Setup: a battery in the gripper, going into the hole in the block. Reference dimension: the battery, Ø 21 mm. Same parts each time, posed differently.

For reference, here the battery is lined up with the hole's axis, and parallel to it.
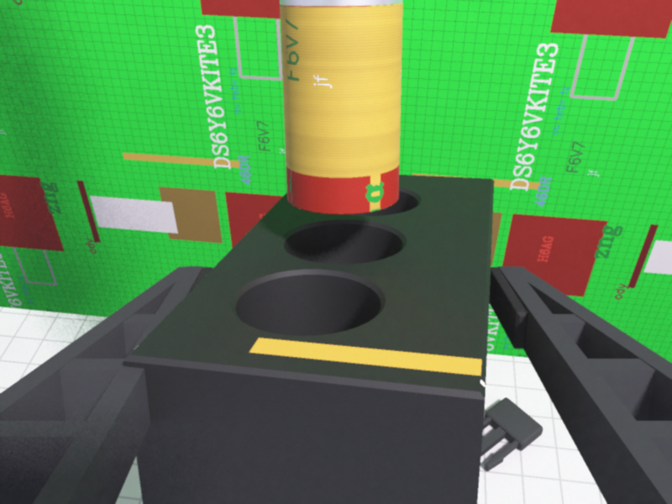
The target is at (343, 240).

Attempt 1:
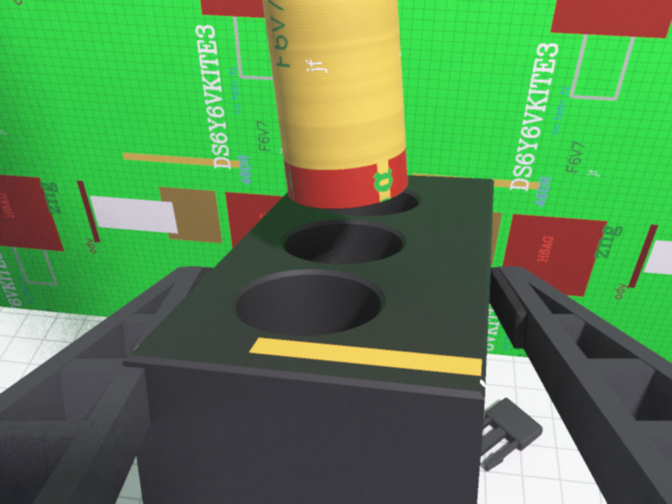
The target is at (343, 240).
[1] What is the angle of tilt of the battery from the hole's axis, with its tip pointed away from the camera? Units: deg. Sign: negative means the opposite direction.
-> 3.2
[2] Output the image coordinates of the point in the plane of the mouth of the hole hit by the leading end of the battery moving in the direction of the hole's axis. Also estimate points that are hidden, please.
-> (348, 257)
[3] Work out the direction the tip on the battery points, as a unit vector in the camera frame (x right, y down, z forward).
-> [0.10, 0.91, 0.41]
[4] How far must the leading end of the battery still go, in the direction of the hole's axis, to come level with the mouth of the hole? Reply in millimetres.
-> 13.0 mm

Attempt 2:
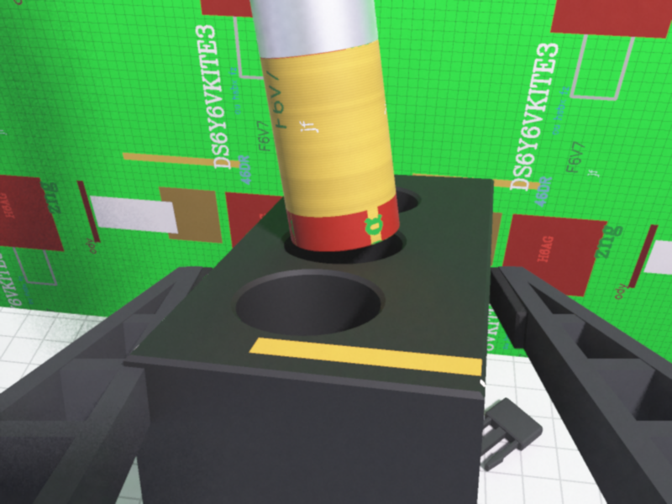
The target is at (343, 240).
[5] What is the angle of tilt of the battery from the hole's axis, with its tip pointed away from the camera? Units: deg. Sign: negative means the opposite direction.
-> -0.3
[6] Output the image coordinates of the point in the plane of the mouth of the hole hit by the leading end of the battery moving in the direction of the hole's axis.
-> (345, 238)
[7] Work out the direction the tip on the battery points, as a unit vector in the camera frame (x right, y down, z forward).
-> [0.14, 0.93, 0.35]
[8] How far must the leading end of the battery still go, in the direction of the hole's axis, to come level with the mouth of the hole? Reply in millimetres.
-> 1.4 mm

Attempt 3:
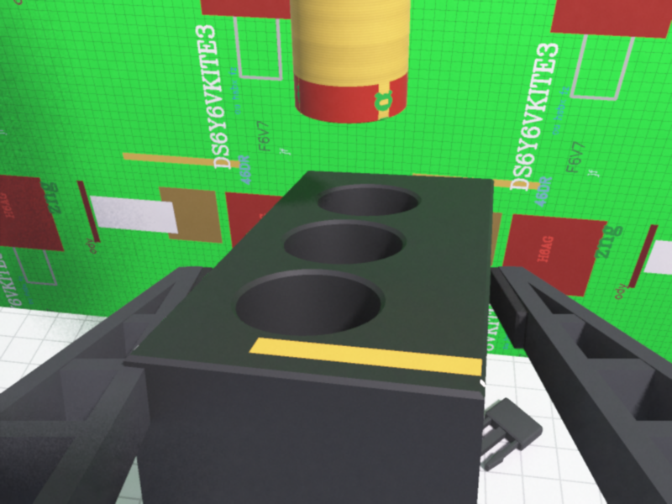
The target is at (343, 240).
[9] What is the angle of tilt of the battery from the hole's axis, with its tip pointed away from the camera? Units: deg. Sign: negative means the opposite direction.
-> 9.5
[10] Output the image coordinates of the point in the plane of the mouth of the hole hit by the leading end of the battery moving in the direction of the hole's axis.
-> (351, 229)
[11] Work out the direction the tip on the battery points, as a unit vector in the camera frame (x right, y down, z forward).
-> [0.02, 0.86, 0.51]
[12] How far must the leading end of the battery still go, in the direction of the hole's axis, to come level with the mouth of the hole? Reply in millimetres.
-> 24.9 mm

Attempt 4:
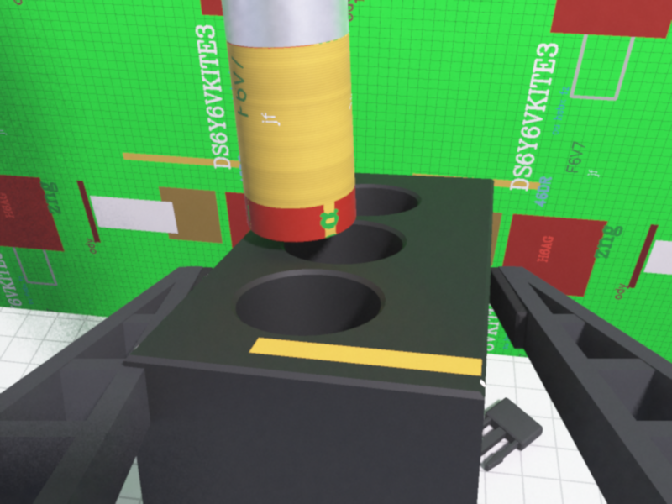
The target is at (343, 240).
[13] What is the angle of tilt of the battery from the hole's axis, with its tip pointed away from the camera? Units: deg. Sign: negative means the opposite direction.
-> 5.8
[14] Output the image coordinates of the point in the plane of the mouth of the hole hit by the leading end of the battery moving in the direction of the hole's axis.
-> (302, 237)
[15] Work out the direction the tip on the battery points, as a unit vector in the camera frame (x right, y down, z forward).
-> [0.05, 0.89, 0.46]
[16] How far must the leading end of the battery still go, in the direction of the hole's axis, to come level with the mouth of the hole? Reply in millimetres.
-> 3.7 mm

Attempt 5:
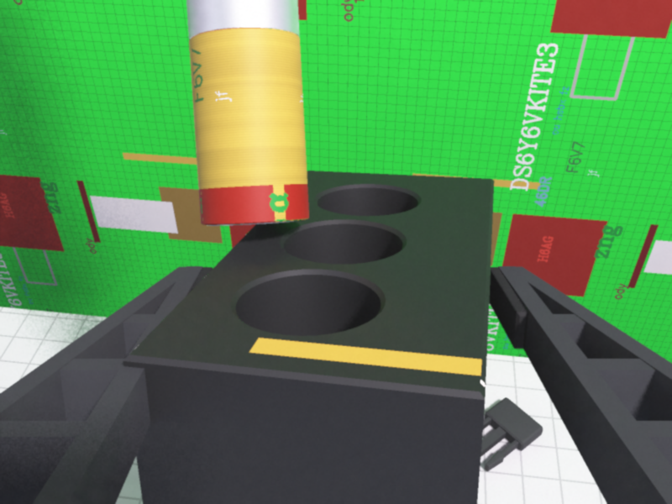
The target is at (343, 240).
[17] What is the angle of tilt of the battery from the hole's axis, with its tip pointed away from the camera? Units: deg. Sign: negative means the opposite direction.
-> -17.1
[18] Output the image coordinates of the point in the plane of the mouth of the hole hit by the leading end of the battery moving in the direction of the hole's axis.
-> (256, 236)
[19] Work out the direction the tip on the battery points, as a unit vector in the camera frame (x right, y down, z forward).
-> [0.05, 1.00, 0.08]
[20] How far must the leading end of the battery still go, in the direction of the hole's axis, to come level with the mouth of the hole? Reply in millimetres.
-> 3.0 mm

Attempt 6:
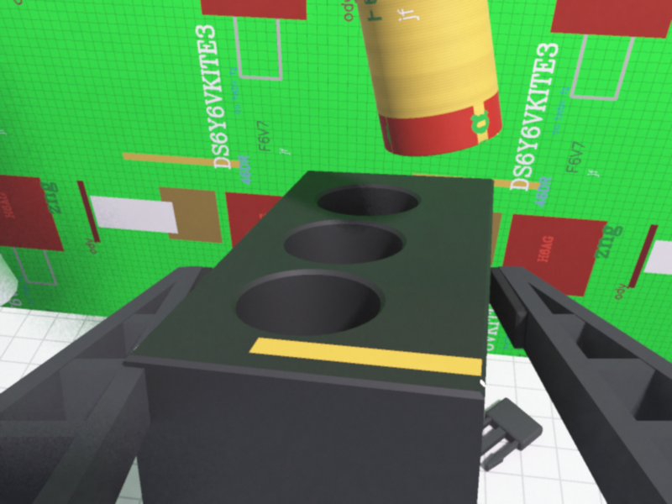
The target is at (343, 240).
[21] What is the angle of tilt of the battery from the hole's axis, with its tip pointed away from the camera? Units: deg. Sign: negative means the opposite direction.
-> 3.9
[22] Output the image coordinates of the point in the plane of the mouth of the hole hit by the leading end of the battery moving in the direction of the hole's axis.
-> (438, 244)
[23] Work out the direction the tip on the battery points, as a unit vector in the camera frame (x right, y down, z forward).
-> [0.21, 0.89, 0.40]
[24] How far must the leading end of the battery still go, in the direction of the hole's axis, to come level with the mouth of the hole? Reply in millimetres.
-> 20.5 mm

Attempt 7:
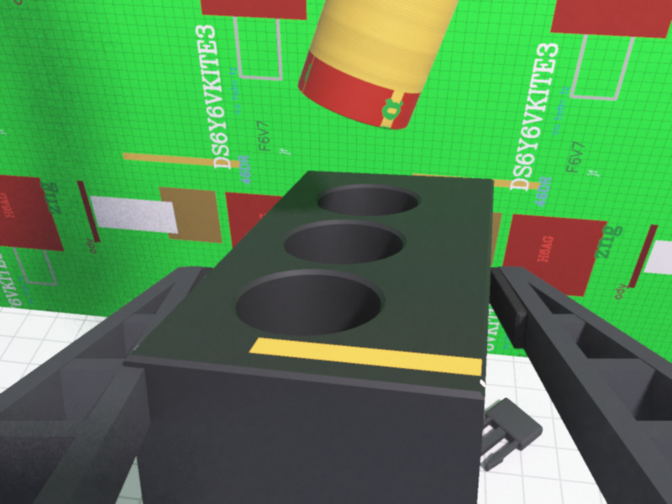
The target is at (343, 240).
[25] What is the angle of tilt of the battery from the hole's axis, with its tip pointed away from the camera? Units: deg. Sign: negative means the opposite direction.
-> 3.9
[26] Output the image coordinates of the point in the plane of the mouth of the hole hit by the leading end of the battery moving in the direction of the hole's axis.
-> (352, 240)
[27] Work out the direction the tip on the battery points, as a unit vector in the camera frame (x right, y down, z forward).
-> [-0.33, 0.85, 0.41]
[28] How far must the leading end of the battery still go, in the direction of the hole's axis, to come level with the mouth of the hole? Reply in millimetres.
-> 25.8 mm
